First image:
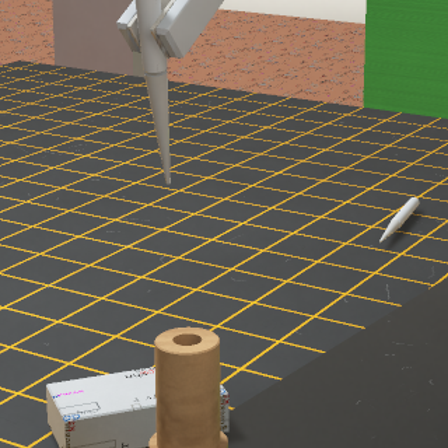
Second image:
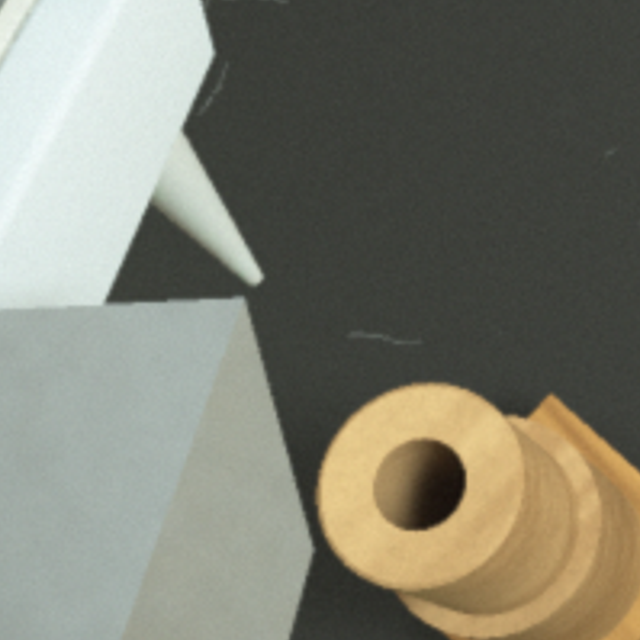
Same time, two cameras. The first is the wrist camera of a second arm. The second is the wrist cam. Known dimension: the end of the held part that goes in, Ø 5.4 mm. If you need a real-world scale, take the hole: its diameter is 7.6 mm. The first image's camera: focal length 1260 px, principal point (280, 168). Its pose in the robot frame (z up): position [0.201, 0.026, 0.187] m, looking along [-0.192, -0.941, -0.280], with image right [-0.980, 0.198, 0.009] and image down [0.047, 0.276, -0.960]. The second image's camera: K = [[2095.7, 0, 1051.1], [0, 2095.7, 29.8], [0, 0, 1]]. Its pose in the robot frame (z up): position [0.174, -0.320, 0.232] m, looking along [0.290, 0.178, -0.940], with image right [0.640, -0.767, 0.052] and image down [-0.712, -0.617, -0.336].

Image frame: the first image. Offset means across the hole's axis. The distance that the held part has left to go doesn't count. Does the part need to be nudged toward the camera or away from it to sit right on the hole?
Away from it

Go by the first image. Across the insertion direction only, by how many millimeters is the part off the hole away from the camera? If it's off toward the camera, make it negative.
-6.1 mm

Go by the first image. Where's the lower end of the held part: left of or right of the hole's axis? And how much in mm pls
4.2 mm left

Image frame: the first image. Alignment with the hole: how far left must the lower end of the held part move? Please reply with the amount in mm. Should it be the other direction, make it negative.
-4.2

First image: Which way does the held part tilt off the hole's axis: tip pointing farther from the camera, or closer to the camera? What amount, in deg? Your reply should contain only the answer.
7 degrees farther

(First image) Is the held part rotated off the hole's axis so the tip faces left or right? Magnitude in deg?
5 degrees right

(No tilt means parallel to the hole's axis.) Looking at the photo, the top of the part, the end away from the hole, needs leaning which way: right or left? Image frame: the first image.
right
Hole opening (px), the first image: (187, 339)
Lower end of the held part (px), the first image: (168, 183)
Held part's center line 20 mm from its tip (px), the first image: (159, 106)
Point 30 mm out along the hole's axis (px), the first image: (185, 229)
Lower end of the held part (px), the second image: (253, 277)
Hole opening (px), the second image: (420, 484)
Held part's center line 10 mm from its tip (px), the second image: (202, 216)
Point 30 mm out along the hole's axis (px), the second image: (319, 427)
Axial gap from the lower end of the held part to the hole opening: 44.1 mm
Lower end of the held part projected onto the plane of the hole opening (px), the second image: (414, 396)
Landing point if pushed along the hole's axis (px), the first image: (171, 349)

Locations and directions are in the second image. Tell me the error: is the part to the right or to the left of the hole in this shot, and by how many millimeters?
To the left, 1.2 millimeters

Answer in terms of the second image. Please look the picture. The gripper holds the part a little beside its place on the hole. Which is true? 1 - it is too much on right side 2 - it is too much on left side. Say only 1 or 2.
2
